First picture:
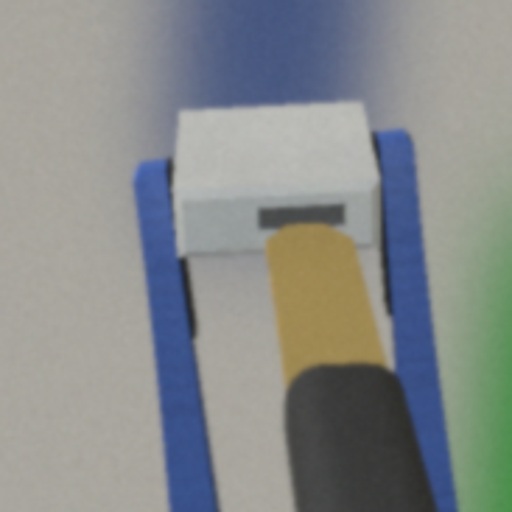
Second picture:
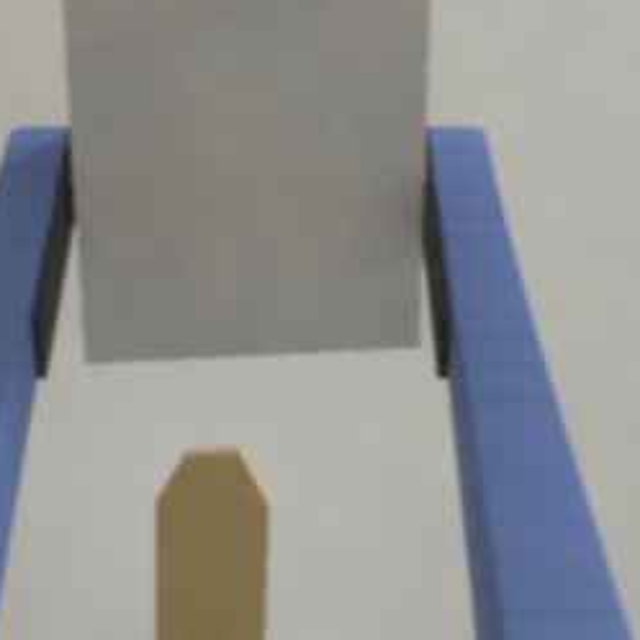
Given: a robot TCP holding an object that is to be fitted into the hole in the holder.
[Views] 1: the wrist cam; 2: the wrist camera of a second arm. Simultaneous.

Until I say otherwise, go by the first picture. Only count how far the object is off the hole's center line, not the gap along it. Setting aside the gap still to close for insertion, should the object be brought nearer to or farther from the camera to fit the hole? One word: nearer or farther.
farther

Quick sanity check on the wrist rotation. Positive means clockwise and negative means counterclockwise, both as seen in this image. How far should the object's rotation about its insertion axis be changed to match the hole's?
-3°

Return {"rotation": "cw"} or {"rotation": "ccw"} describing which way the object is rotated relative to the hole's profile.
{"rotation": "cw"}

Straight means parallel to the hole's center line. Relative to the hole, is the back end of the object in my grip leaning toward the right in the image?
Yes

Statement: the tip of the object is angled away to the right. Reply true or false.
false

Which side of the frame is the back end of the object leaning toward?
Right
